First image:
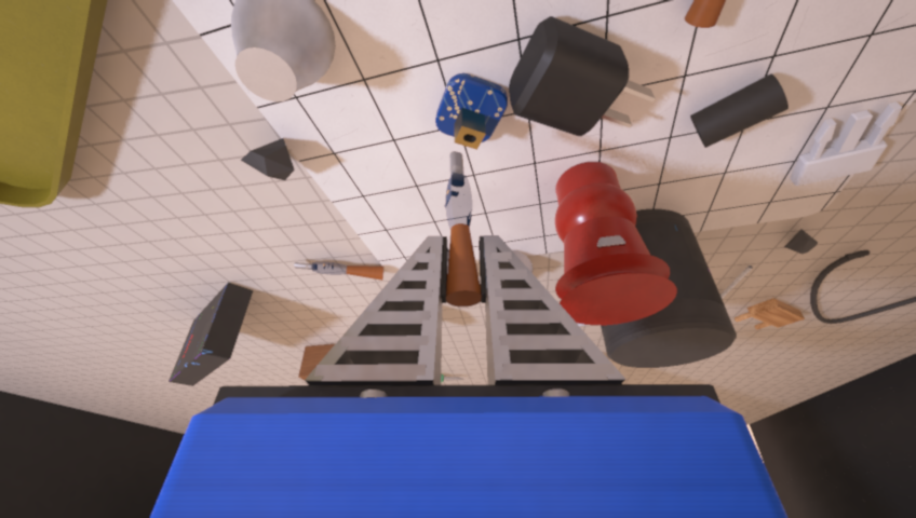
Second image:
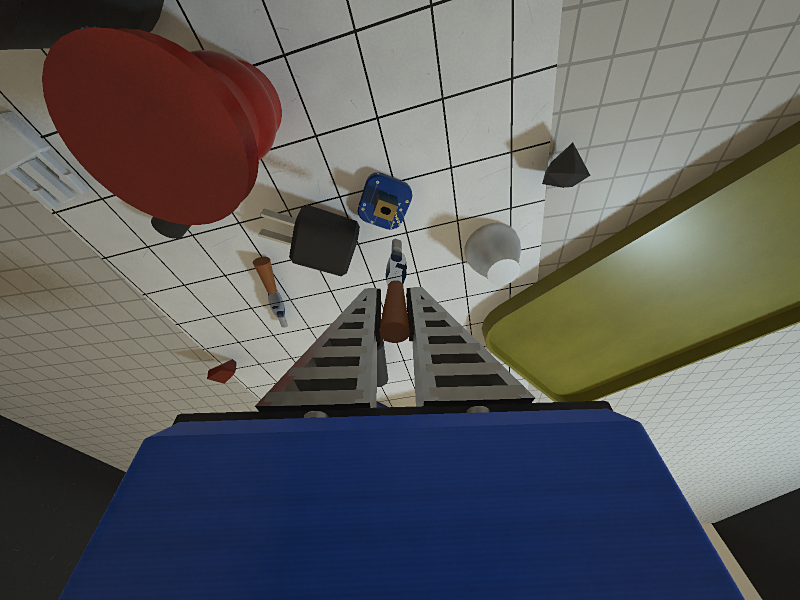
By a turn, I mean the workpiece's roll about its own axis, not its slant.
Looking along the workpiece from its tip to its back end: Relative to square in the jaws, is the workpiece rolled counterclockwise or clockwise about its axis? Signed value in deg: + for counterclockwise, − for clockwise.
20.0
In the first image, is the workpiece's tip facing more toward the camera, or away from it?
Away
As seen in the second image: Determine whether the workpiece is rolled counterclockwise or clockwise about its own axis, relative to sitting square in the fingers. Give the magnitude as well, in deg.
20.0° clockwise
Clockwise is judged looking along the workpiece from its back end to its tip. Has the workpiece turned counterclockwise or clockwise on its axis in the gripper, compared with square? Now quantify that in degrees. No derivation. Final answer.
20.0° clockwise
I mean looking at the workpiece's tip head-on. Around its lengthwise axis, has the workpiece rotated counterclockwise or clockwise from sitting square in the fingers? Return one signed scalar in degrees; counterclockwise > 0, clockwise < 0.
20.0
